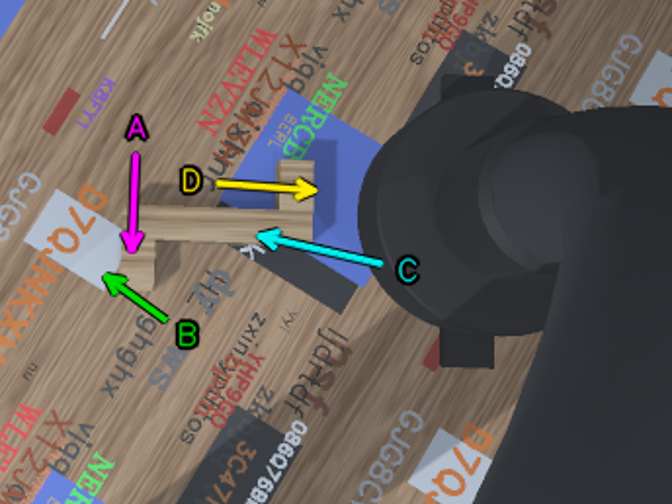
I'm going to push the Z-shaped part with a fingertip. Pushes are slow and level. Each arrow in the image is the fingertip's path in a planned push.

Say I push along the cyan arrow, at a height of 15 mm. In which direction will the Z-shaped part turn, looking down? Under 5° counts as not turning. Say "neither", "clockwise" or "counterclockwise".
neither
